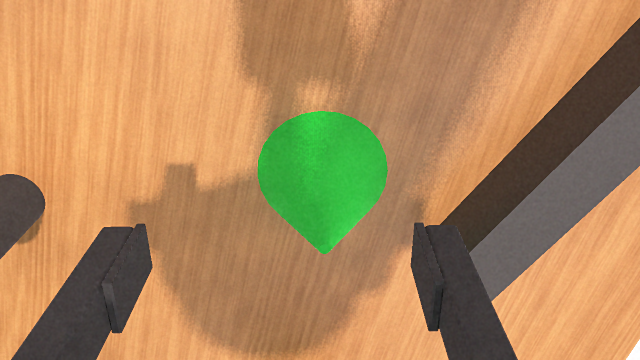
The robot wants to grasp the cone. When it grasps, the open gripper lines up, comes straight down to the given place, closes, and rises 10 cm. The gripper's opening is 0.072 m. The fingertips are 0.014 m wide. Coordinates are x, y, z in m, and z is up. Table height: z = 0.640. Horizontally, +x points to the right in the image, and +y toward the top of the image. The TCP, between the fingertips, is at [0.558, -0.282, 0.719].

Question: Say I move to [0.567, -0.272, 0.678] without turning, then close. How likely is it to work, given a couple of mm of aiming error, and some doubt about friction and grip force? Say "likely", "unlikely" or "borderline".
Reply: unlikely
